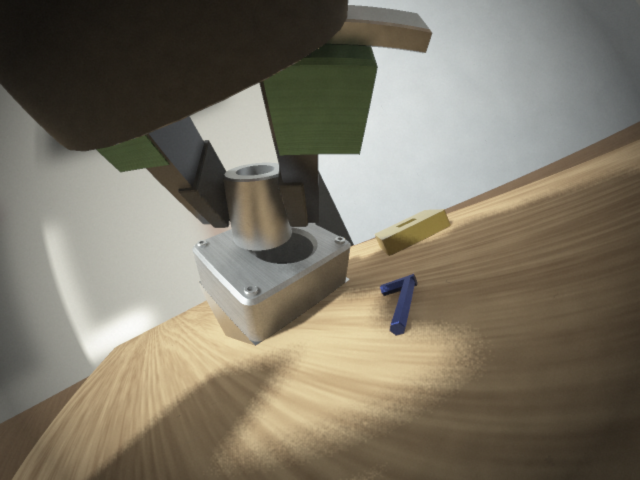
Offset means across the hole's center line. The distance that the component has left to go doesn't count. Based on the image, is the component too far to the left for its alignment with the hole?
Yes
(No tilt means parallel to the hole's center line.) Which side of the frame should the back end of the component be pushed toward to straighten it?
Right
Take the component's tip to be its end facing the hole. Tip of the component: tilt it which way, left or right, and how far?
3.0° to the left
